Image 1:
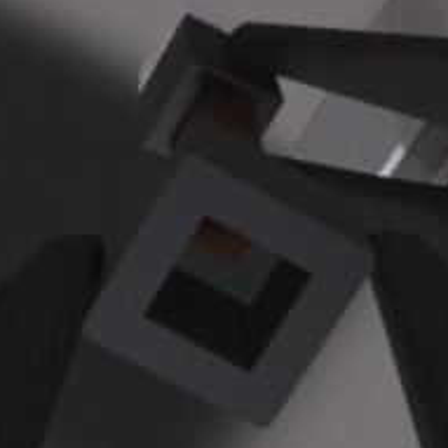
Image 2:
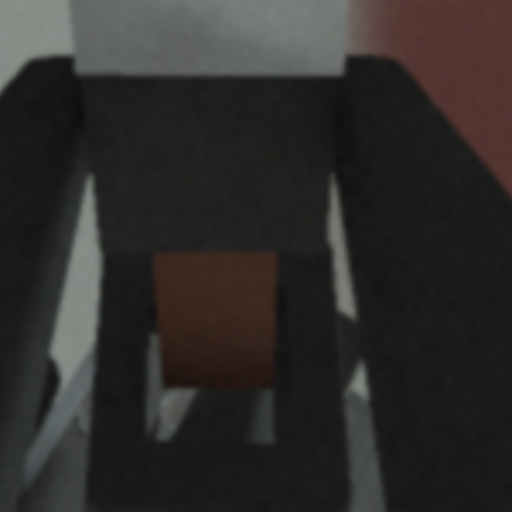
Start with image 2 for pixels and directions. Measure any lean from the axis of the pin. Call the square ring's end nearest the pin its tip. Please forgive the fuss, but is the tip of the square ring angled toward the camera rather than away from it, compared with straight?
Yes
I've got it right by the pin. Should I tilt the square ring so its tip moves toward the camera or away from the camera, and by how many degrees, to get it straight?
Tip away from the camera, 11°
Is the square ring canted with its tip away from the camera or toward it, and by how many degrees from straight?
Tip toward the camera, 11°
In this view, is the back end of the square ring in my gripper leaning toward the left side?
Yes
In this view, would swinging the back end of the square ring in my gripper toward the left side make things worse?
Yes
